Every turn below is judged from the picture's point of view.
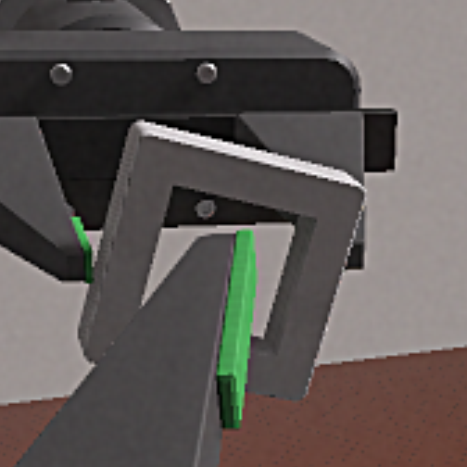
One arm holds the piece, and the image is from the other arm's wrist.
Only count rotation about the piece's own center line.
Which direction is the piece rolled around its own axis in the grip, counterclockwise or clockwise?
Clockwise
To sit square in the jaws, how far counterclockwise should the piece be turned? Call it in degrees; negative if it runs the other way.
15
